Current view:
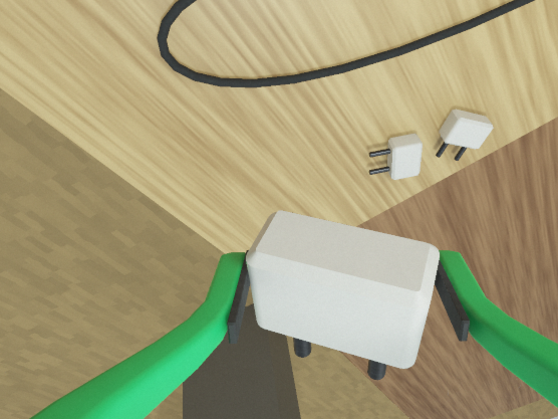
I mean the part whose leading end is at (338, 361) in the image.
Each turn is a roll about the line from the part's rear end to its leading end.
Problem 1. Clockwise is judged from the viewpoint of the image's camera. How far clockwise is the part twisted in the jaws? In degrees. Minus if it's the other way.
19
